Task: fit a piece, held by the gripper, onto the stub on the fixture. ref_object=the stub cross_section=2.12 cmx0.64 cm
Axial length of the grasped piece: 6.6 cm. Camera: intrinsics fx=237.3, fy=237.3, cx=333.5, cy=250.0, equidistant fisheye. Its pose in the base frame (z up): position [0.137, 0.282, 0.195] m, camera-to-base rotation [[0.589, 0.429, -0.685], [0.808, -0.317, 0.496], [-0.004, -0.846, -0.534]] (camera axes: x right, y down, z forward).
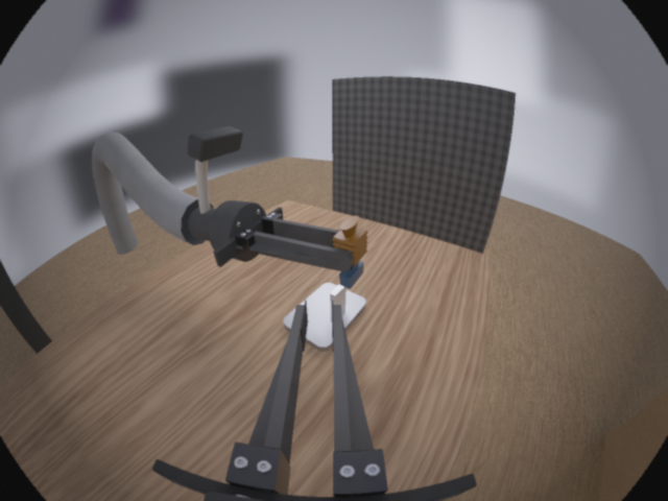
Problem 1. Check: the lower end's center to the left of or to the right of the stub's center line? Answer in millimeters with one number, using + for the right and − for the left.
13.5
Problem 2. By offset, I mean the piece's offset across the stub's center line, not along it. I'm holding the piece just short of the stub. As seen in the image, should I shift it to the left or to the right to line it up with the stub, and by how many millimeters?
To the left, 13.5 mm
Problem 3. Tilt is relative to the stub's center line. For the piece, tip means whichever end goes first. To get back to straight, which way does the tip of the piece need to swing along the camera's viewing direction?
Toward the camera
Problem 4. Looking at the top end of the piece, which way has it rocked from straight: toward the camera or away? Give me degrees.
Toward the camera, 6°
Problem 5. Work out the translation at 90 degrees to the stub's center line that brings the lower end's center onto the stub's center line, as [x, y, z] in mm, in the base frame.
[-8.3, -10.6, 0.0]
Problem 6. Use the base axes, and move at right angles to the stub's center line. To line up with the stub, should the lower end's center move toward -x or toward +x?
-x
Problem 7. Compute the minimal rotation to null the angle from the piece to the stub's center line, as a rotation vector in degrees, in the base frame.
[-6, -2, 0]
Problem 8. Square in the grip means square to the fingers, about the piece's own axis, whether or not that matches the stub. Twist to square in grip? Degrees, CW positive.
-12°
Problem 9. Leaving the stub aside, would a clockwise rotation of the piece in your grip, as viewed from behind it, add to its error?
Yes
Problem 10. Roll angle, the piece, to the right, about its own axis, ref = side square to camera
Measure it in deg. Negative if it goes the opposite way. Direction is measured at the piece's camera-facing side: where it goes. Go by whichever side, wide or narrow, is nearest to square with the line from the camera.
-32
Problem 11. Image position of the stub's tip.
[338, 288]
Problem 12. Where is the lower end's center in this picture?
[352, 278]
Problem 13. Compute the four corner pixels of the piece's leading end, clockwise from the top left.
[353, 268], [363, 272], [350, 289], [339, 285]
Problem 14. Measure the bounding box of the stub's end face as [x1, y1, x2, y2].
[329, 282, 346, 295]
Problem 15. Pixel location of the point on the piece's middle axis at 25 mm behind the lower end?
[351, 259]
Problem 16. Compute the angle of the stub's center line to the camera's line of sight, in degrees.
49
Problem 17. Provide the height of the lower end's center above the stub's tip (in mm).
13.4
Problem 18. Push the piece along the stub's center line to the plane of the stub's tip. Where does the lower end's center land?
[351, 288]
